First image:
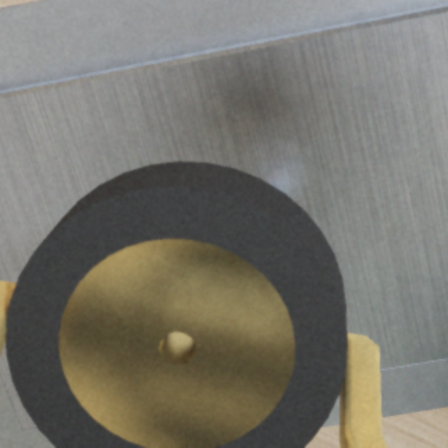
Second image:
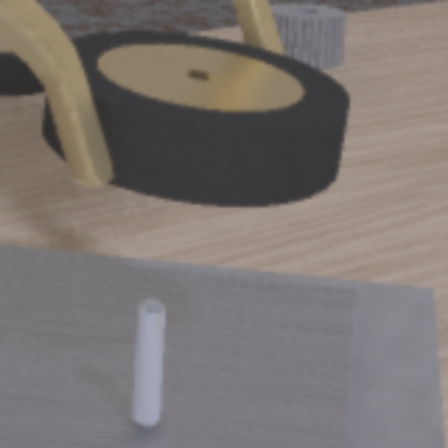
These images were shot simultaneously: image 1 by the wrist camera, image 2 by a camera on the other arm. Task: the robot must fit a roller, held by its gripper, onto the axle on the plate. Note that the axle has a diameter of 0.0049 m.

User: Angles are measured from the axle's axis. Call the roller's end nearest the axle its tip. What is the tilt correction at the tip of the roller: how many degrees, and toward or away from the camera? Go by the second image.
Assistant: 3° toward the camera

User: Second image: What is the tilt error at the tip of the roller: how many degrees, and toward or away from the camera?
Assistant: 3° away from the camera

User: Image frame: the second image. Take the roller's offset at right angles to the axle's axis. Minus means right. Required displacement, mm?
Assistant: 5.3 mm

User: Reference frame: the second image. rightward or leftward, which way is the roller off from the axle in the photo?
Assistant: rightward

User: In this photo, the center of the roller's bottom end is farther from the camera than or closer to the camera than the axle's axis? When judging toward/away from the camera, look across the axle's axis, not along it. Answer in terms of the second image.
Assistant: Farther

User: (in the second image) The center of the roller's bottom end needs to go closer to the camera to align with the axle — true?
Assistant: Yes

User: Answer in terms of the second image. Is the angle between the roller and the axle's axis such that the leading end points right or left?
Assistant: Left

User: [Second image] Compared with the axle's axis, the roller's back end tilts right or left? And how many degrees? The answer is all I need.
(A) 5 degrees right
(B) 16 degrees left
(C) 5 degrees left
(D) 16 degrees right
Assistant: A
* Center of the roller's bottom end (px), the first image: (191, 307)
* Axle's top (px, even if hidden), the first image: (264, 247)
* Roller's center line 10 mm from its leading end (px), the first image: (181, 336)
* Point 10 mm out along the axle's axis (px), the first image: (259, 273)
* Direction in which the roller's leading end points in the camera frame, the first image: [-0.02, -0.22, 0.97]
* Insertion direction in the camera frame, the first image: [0.00, -0.32, 0.95]
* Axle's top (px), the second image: (151, 301)
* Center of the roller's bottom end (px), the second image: (189, 149)
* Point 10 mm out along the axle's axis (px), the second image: (154, 246)
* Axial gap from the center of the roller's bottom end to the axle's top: 25.1 mm
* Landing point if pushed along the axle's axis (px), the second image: (182, 284)
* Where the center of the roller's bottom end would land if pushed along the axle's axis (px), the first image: (213, 237)
